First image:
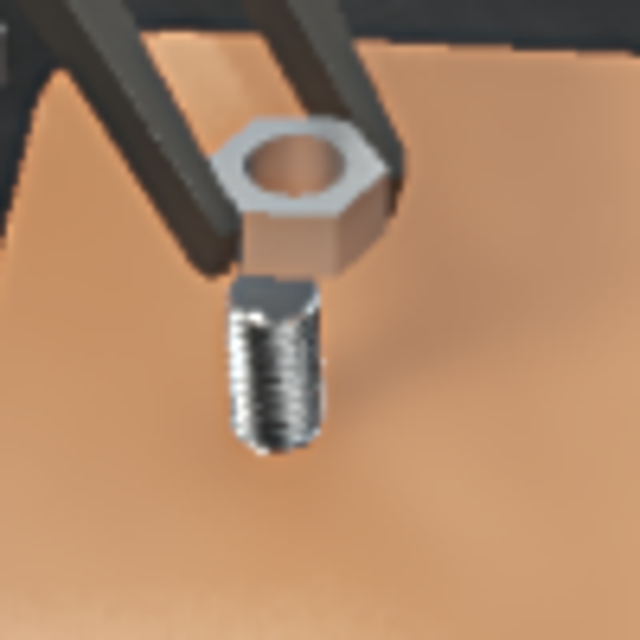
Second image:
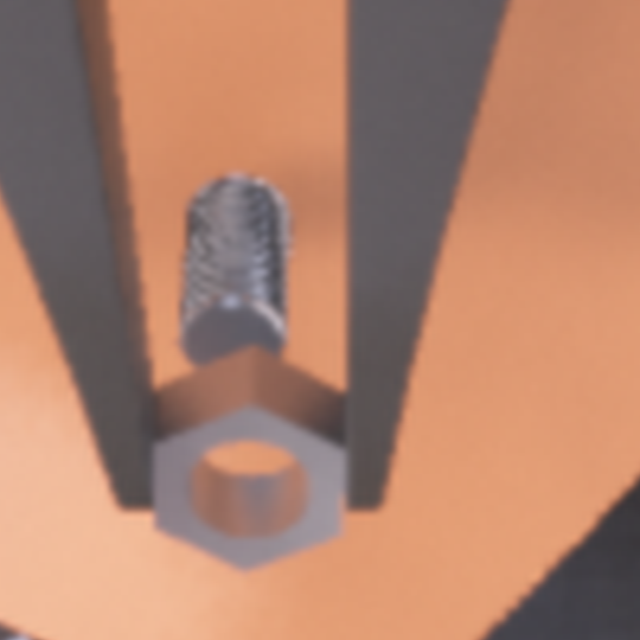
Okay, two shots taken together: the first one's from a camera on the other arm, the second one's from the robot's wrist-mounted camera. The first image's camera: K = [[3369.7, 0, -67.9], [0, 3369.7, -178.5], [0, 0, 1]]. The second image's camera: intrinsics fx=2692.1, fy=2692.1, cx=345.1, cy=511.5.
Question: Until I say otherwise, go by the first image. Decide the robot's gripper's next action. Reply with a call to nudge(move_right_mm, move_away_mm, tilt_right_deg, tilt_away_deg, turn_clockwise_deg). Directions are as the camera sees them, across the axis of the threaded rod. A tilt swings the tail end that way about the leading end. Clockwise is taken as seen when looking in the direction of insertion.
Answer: nudge(-2.1, 0.9, 1, -2, 0)
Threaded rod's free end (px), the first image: x=273, y=290
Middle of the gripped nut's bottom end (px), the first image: x=297, y=231
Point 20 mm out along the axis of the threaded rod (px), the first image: x=269, y=101
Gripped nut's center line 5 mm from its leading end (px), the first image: x=296, y=182
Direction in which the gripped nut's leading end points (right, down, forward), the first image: [0.08, 0.85, 0.51]
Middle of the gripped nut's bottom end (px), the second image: x=251, y=427
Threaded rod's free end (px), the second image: x=232, y=342
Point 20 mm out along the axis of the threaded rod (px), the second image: x=222, y=536
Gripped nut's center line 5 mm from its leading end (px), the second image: x=249, y=474
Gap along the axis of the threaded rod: 7.2 mm
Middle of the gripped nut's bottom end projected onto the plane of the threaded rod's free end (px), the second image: x=253, y=362
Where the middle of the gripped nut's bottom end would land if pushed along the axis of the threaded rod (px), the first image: x=299, y=297
